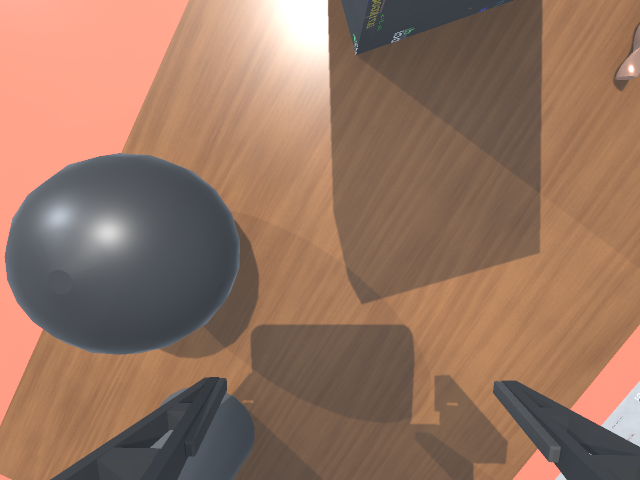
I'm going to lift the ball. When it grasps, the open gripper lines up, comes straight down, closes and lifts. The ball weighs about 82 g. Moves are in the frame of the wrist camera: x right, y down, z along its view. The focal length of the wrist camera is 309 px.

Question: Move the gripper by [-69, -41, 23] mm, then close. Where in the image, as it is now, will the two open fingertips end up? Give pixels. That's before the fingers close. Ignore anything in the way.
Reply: [58, 244] and [268, 245]

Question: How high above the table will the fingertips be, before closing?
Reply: 21 mm

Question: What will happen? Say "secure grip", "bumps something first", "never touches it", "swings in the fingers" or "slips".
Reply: secure grip
